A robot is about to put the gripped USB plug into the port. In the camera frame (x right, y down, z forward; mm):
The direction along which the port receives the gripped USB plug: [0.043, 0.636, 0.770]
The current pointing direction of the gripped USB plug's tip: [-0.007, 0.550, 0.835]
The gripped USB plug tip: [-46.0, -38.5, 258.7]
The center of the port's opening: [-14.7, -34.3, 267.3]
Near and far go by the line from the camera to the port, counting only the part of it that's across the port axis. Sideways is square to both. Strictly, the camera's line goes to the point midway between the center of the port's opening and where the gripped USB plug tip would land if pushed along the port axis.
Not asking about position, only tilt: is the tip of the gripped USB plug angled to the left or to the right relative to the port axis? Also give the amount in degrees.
left, 2°
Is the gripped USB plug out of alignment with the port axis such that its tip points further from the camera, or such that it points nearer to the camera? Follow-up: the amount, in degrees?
further, 7°
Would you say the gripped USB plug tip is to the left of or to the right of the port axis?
left
